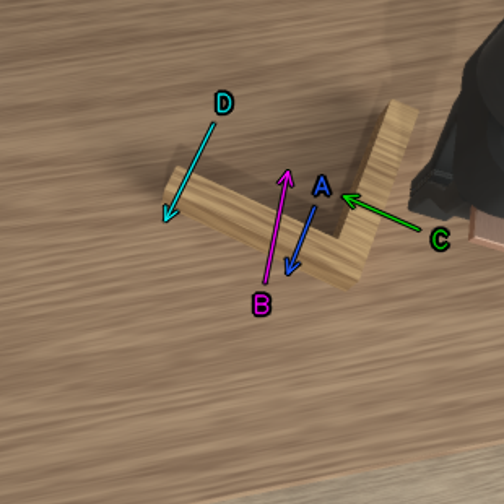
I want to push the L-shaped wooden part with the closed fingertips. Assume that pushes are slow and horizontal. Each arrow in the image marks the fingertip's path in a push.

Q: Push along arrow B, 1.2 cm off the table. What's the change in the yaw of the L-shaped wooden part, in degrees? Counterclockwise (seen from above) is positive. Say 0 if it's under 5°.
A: -19

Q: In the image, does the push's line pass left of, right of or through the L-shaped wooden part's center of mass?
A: Left of it

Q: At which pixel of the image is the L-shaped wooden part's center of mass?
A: (314, 205)

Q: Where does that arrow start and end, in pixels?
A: From (265, 282) to (287, 171)
